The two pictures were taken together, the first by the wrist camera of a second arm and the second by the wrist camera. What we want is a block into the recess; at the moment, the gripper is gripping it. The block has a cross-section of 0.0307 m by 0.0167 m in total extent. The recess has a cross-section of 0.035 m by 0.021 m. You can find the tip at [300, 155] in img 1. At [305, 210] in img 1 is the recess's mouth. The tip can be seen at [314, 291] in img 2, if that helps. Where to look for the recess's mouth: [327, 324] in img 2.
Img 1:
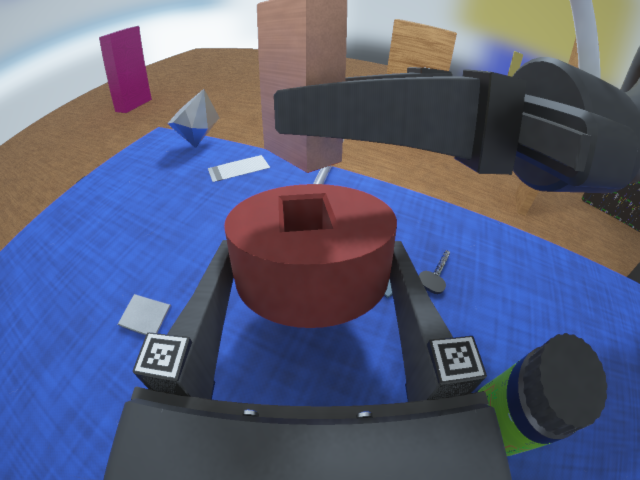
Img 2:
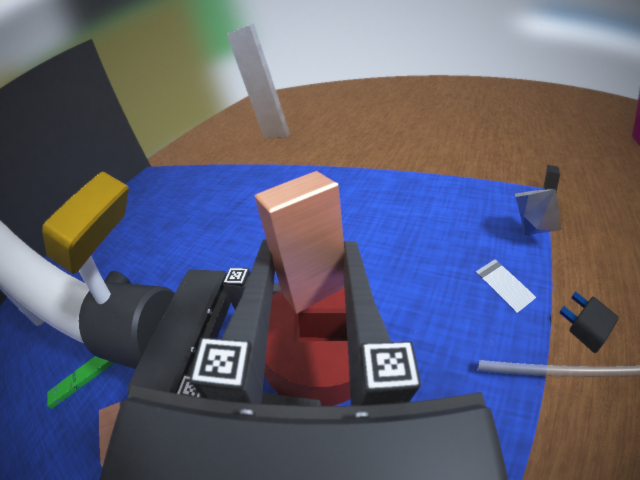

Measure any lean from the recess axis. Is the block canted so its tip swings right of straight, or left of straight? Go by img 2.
Right

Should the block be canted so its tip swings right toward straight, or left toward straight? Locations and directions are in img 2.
Left

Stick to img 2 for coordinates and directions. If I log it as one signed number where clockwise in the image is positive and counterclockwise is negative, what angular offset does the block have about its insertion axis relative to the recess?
-31°

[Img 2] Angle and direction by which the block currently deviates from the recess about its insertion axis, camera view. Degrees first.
31° counterclockwise

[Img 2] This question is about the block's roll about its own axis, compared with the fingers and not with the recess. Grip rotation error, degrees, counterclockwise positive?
+31°

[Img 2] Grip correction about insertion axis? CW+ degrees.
+31°

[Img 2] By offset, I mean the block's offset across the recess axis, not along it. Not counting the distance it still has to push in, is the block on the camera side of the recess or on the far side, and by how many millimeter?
On the far side, 1.4 mm.

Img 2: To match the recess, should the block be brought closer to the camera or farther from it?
Closer

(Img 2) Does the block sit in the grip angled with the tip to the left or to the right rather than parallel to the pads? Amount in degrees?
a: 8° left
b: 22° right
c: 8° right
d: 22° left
c
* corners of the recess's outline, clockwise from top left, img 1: [282, 197], [322, 194], [334, 226], [284, 229]
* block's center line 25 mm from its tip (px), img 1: [299, 95]
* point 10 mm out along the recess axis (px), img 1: [304, 190]
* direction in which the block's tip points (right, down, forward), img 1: [0.00, 0.78, 0.62]
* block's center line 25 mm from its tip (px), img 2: [308, 256]
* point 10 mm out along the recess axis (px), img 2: [327, 314]
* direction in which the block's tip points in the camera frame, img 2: [0.13, 0.78, 0.61]
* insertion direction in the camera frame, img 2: [-0.01, 0.79, 0.62]
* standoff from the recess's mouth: 28.3 mm
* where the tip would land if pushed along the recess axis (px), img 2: [314, 322]
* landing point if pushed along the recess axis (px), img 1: [303, 217]
